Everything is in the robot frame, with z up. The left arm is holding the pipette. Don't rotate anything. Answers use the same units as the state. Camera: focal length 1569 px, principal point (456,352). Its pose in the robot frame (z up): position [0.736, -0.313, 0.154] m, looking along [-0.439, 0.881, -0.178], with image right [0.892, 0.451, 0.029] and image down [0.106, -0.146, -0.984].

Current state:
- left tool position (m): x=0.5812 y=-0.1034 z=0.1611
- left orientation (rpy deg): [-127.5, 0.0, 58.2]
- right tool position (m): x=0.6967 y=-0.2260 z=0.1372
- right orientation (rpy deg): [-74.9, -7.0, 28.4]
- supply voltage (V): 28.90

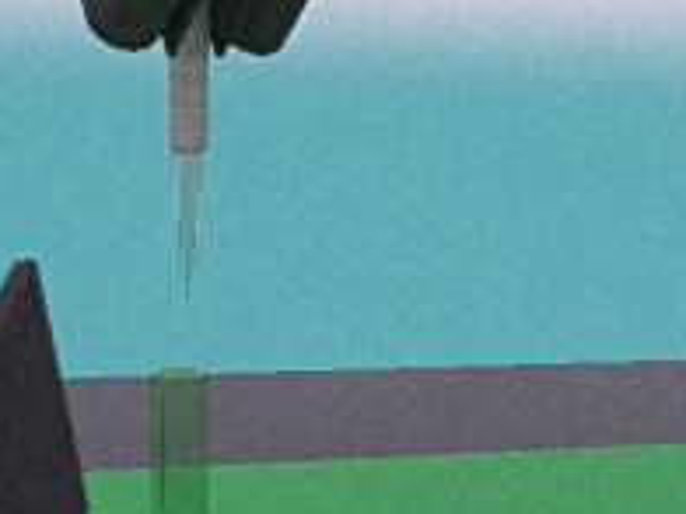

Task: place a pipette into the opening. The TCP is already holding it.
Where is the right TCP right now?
x=0.6967 y=-0.2260 z=0.1372
